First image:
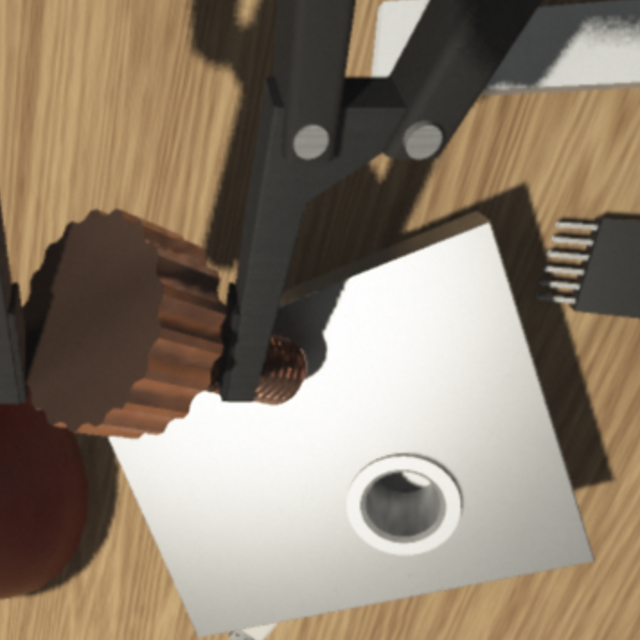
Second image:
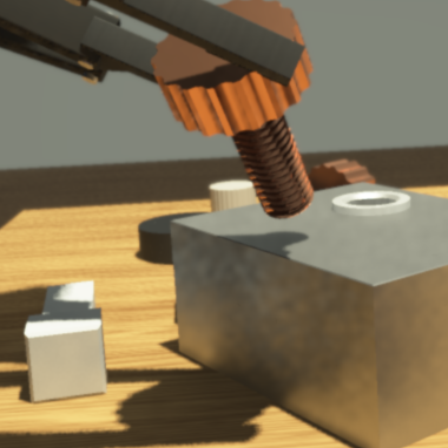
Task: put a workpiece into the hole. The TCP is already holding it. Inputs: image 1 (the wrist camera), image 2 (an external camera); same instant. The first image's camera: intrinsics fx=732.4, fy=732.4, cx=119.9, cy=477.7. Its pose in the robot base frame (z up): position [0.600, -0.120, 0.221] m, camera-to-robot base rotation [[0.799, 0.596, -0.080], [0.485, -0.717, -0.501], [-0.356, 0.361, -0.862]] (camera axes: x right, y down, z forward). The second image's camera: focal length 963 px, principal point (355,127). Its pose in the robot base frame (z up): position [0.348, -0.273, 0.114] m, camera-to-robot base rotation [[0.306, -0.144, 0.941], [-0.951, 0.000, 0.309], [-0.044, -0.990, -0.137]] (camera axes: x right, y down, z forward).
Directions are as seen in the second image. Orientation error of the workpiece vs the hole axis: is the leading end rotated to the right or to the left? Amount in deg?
13 degrees right
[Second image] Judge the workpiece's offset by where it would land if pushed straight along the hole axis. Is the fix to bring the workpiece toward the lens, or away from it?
Away from the lens, 36.7 mm.
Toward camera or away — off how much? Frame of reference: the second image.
36.7 mm toward the camera.
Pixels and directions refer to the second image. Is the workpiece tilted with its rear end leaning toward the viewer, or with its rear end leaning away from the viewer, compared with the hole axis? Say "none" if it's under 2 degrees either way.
Toward
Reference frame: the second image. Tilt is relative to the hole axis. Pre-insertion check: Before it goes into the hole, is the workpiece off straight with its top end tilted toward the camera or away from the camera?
Its top end is tilted 32° toward the camera.
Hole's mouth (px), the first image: (402,507)
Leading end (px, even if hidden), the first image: (278,372)
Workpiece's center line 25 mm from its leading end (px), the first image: (207,353)
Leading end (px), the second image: (288,200)
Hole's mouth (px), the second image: (371,199)
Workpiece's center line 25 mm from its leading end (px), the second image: (262,137)
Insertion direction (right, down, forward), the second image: [0.04, 0.99, 0.14]
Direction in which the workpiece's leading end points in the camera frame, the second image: [0.24, 0.74, 0.63]
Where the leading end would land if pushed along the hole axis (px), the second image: (289,229)
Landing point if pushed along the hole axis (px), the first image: (284,364)
